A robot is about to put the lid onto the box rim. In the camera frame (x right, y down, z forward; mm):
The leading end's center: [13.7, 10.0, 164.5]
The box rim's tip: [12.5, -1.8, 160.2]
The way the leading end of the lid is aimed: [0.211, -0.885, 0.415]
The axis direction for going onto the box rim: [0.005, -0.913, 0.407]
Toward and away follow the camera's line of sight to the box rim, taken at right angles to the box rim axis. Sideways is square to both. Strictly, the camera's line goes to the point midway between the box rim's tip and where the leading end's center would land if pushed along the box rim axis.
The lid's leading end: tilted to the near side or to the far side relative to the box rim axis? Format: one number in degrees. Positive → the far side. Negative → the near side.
2
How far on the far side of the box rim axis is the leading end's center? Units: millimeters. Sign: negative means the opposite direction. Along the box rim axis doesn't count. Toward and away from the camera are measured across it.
8.8
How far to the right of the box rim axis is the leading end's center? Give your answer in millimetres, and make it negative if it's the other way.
0.6
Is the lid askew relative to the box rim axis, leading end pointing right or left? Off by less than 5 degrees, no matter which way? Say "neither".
right
